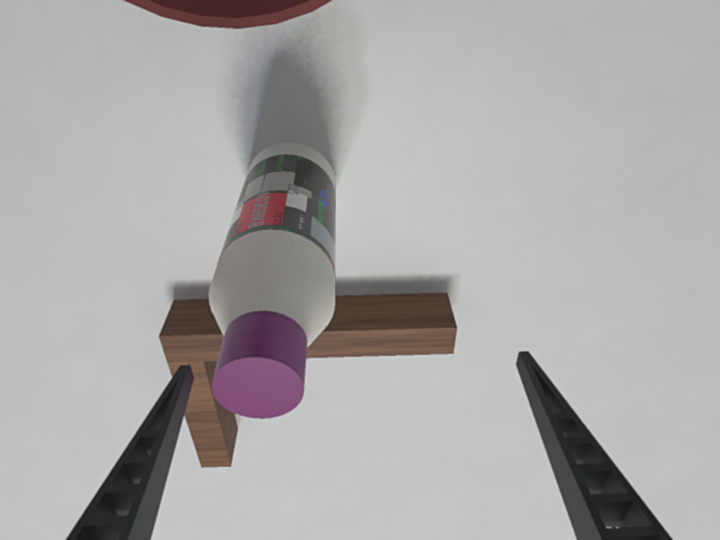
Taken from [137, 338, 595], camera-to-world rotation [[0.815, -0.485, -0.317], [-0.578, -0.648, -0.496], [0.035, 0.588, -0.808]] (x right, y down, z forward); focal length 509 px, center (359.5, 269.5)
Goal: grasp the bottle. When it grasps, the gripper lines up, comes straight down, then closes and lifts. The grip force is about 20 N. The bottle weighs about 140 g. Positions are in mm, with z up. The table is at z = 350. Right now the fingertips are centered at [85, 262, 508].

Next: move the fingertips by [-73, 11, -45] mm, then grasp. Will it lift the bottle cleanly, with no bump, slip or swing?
No.

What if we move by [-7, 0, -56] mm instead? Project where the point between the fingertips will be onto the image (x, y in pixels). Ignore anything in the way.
[333, 250]

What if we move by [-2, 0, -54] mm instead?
[346, 246]
